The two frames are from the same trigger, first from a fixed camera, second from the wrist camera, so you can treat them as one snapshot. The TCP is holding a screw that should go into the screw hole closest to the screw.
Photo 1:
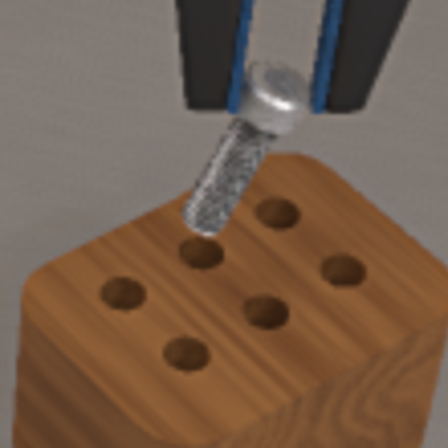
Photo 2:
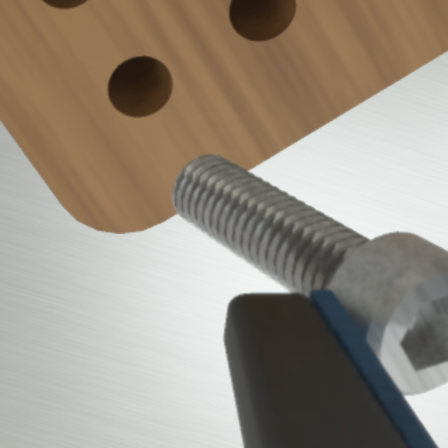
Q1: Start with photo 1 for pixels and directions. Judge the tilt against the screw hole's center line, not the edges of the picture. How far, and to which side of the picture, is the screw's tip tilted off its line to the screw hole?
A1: 18° to the left

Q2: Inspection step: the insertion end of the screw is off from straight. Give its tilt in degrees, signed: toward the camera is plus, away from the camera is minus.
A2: 6°

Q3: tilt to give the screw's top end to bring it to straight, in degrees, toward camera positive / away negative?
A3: +6°
